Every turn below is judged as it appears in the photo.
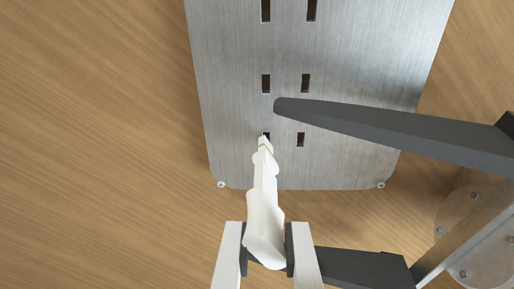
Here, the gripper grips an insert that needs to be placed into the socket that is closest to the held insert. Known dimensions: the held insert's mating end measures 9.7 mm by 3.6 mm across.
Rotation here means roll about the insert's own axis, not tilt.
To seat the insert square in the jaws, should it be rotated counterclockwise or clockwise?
clockwise
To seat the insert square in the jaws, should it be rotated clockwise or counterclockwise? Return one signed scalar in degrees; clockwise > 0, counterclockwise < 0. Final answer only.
31
